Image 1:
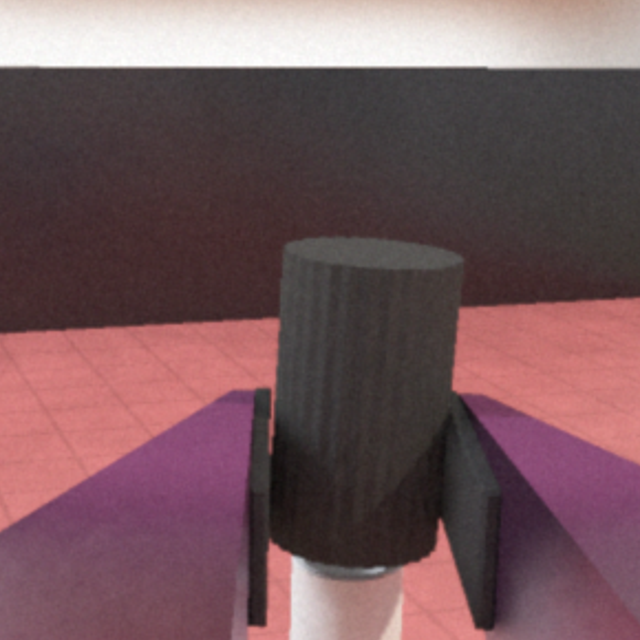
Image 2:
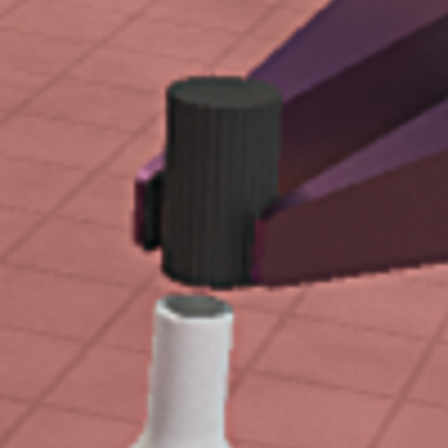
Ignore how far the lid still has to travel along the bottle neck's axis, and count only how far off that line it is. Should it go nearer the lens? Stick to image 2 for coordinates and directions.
Yes
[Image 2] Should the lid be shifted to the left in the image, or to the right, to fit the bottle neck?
It should be shifted to the left.
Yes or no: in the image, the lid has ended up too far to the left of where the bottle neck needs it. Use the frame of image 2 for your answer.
No
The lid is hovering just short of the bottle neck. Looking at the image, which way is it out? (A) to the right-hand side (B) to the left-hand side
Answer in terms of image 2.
A
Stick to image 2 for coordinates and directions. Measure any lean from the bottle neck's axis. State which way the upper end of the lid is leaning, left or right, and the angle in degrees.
Left, 2 degrees
